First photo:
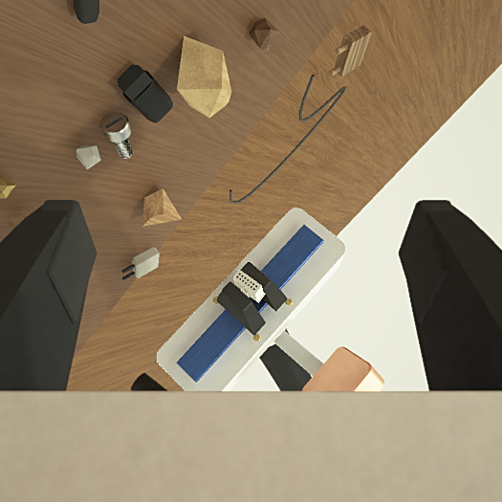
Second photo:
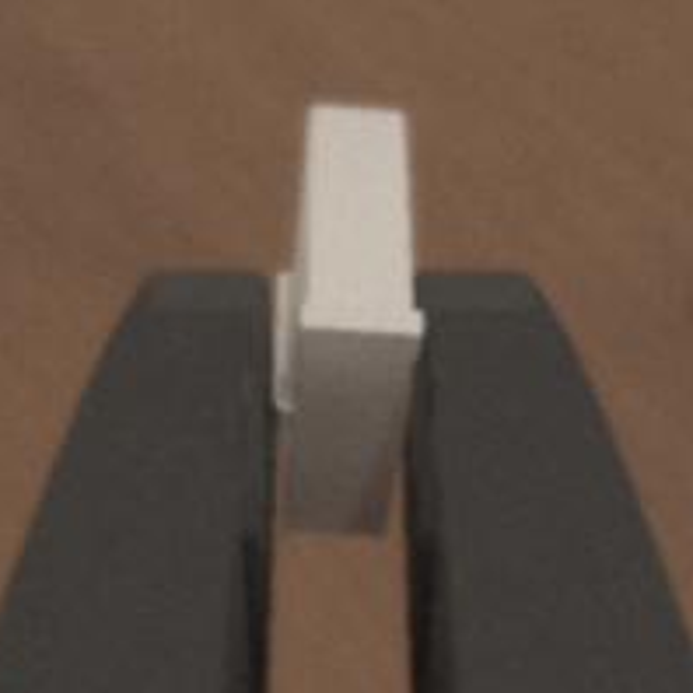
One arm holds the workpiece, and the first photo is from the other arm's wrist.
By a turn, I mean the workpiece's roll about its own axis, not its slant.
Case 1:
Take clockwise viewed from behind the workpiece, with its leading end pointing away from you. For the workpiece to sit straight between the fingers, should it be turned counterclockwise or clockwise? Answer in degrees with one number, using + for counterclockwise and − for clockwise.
5
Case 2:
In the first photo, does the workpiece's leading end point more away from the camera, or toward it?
toward
